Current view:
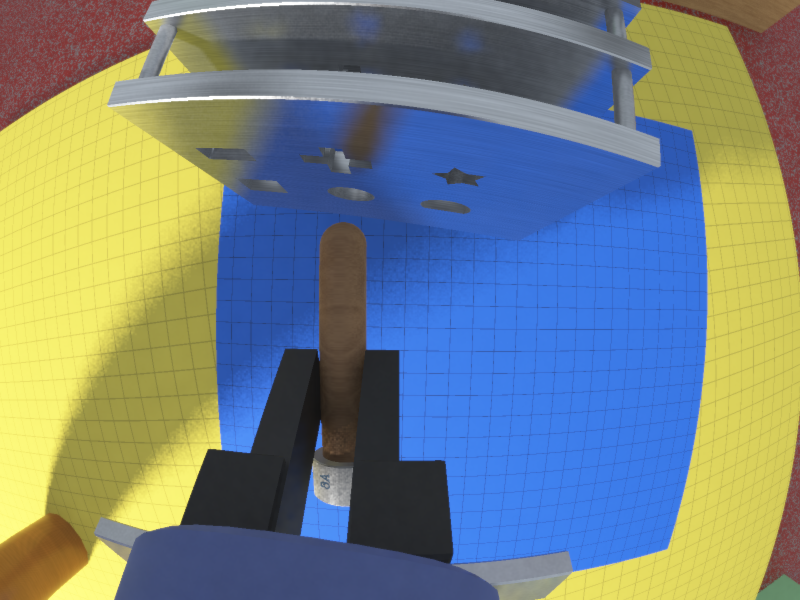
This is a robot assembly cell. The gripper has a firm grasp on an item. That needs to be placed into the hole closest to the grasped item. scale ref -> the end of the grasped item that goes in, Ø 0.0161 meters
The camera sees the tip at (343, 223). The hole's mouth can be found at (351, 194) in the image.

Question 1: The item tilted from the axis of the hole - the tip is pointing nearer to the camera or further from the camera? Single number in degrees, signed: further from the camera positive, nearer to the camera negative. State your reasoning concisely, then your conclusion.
Tip at (343, 223)
50 mm back along its center line: (343, 369)
If it were straight, that would be at (322, 367)
The difference has a component of 0.8 px nearer to the camera
At about 0.55 px/mm, that's 0.8 / 0.55 = 1.5 mm
Its rear end leans asin(1.5 / 50) = 2° that way, so its tip points further from the camera
Answer: 2
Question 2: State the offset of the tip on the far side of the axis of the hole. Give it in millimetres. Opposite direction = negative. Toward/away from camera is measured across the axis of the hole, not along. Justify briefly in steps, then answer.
Tip at (343, 223), hole at (351, 194)
Gap along the axis ≈ 10.5 mm
Pushed straight in, it lands at (348, 193)
Its miss has a component of 0.1 px nearer to the camera
Scale that way ≈ 0.72 px/mm
Offset = 0.1 / 0.72 = 0.1 mm
Answer: -0.1
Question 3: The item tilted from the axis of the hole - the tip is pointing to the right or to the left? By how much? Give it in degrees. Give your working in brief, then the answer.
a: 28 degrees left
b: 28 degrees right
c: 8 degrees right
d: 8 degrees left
Tip at (343, 223)
50 mm back along its center line: (343, 369)
If it were straight, that would be at (322, 367)
The difference has a component of 20.4 px to the right
At about 2.92 px/mm, that's 20.4 / 2.92 = 7.0 mm
Its rear end leans asin(7.0 / 50) = 8° that way, so its tip points to the left
Answer: d
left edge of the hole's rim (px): (327, 190)
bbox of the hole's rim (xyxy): [327, 187, 374, 201]
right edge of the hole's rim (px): (374, 198)
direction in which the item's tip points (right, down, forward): [0.00, -1.00, 0.01]
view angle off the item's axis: 78 degrees
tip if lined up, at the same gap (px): (346, 223)
